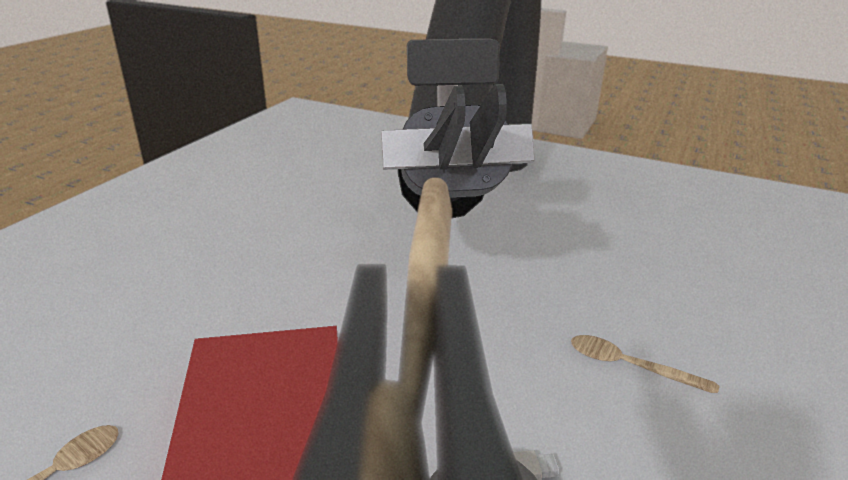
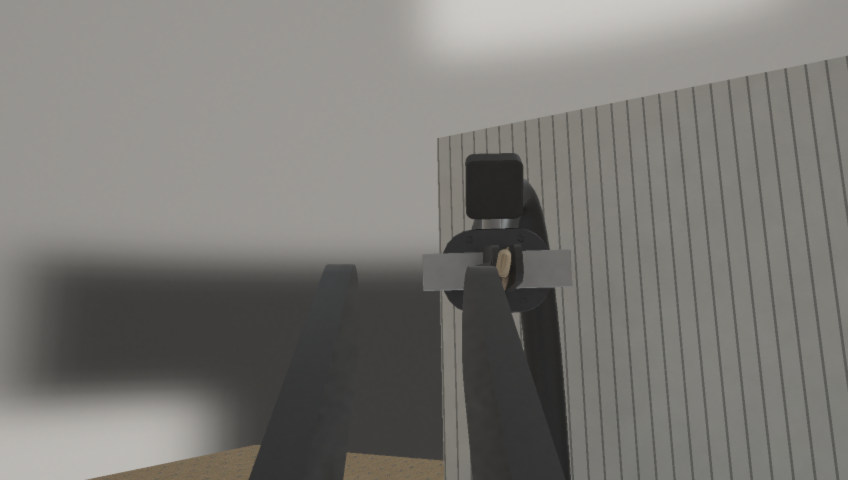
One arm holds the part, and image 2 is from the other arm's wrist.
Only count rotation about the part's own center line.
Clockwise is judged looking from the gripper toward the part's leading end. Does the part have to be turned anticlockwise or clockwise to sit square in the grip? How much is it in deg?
12 degrees clockwise
